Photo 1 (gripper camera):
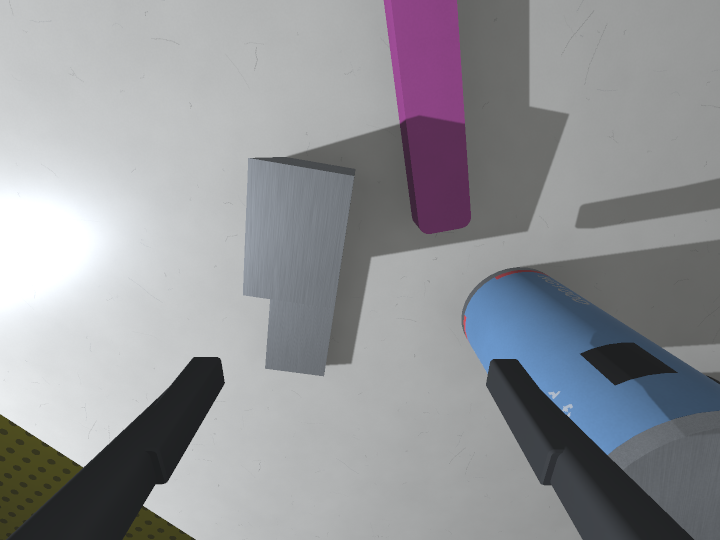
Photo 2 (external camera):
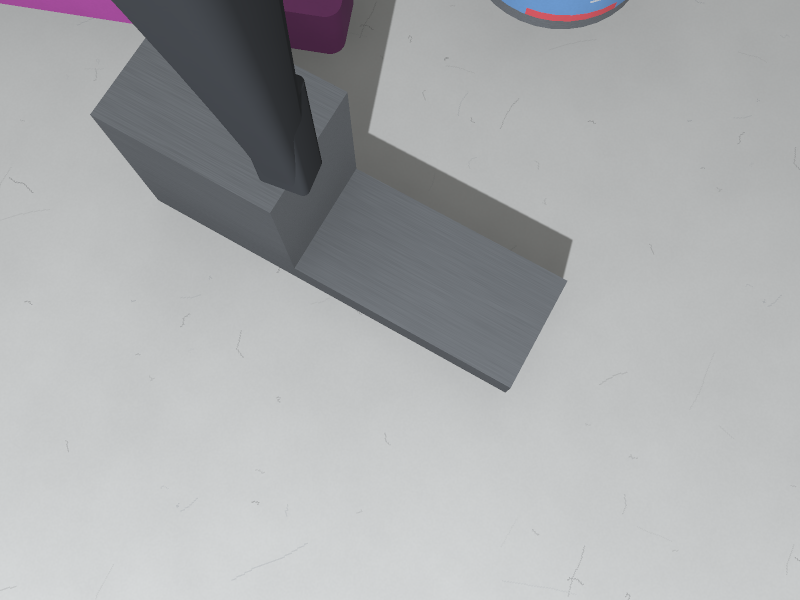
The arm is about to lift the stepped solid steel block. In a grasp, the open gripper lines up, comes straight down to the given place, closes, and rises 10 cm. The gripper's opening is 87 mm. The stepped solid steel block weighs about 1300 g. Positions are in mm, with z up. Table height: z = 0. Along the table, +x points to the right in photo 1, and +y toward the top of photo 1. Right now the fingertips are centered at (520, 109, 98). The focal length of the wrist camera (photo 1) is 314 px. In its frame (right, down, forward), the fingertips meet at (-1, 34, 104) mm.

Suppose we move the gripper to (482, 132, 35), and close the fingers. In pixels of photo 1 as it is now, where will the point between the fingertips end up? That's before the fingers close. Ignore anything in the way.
(280, 251)

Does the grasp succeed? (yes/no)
yes
